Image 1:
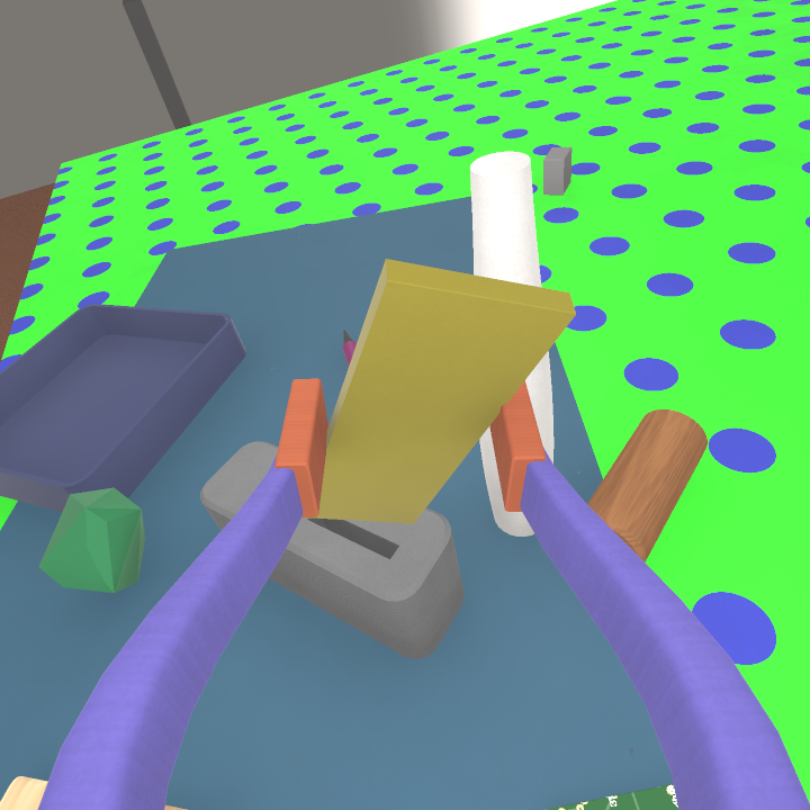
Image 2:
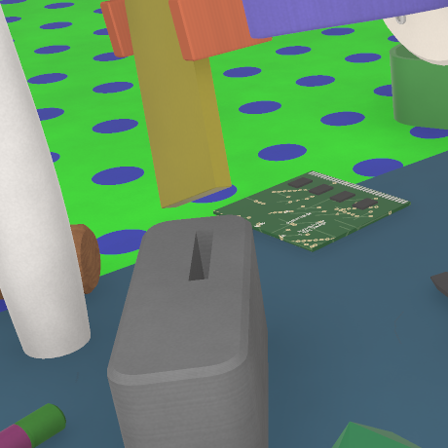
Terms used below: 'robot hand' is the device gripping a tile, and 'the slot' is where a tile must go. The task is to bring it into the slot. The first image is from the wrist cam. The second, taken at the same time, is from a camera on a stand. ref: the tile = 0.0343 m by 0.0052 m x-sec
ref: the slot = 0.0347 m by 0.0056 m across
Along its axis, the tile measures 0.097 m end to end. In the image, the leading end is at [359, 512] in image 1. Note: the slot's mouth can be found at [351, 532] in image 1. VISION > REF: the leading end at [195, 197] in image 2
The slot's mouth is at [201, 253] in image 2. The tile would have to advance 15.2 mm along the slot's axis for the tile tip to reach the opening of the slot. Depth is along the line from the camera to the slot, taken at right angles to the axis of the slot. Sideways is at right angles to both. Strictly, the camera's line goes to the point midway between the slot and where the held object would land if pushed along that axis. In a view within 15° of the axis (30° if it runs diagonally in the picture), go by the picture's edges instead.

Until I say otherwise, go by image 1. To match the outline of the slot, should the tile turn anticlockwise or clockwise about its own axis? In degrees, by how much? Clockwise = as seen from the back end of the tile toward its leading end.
37° clockwise
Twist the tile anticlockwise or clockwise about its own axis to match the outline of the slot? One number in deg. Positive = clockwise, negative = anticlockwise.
37
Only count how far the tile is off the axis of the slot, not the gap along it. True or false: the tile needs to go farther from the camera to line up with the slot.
True
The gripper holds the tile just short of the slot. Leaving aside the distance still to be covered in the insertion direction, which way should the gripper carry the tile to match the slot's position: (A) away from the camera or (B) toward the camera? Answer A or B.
A
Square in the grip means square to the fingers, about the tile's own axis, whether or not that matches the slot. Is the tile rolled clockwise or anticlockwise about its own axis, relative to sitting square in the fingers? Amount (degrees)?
2° anticlockwise
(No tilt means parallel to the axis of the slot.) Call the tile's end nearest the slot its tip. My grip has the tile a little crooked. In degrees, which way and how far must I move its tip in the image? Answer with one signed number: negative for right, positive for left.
-20°
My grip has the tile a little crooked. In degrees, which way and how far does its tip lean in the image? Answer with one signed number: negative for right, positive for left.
20°
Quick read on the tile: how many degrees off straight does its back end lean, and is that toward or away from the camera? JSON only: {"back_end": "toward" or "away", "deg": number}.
{"back_end": "toward", "deg": 22}
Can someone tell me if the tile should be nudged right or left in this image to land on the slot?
It should be nudged left.
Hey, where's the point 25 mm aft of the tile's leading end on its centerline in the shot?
[379, 476]
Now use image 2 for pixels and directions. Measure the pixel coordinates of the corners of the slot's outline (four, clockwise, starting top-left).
[196, 231], [213, 229], [208, 278], [188, 280]
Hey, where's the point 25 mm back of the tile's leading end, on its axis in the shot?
[180, 116]
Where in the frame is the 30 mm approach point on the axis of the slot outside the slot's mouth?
[185, 160]
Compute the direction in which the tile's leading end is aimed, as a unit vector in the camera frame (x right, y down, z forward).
[0.18, 0.98, 0.00]
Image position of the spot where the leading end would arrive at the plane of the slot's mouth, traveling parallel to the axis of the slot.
[203, 243]
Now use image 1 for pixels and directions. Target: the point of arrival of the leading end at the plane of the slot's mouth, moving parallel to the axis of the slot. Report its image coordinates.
[369, 540]
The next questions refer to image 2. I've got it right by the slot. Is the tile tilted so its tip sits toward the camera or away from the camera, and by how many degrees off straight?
Tip toward the camera, 29°
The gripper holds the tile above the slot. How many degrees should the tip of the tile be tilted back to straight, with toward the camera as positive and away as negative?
-29°
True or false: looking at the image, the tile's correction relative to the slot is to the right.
False
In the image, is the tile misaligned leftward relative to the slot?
No
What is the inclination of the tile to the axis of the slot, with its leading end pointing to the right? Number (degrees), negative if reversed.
0
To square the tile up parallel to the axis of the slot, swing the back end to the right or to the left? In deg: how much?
0°
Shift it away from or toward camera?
Toward
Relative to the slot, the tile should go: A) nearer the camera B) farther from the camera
A
